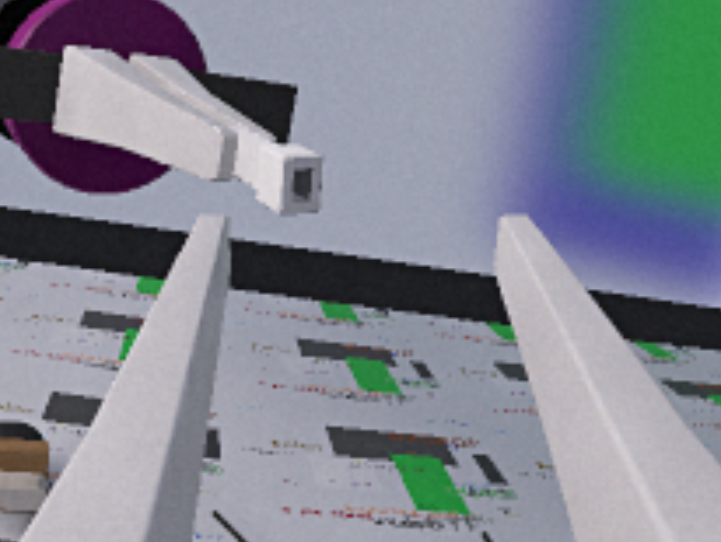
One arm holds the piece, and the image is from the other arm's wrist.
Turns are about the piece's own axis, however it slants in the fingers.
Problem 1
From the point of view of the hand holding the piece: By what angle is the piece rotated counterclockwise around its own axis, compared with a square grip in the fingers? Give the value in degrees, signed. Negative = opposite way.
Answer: -7
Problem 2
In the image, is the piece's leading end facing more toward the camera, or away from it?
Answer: toward
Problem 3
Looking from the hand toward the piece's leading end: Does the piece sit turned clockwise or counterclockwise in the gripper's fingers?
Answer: clockwise
